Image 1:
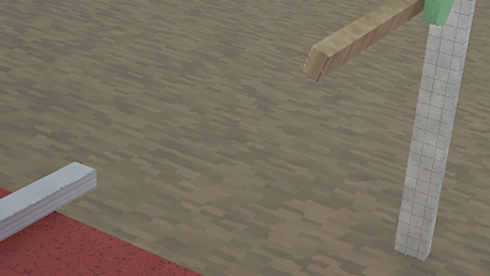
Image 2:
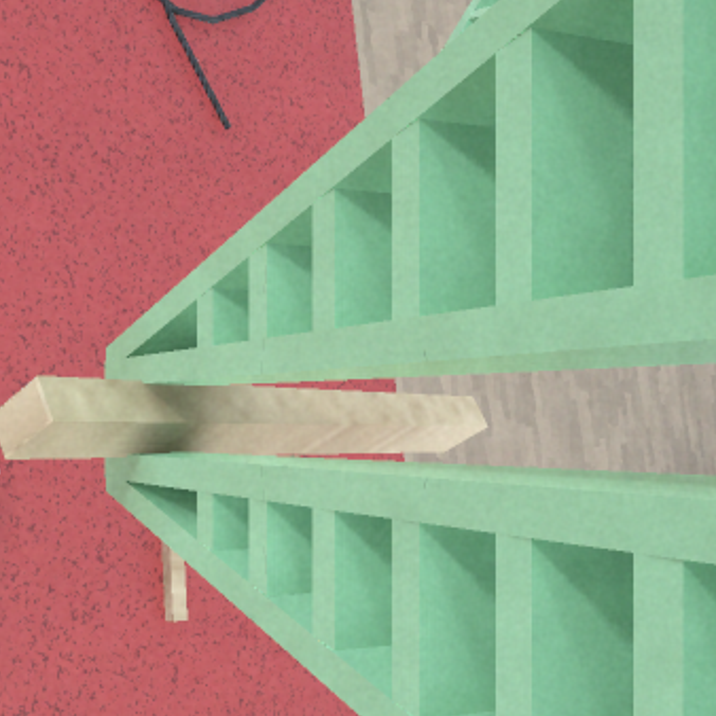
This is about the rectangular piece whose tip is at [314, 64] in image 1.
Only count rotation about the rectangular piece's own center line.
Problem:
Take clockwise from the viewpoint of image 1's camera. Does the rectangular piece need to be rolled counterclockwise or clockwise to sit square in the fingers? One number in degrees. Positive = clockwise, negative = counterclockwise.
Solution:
-28
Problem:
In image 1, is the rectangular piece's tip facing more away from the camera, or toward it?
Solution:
Toward
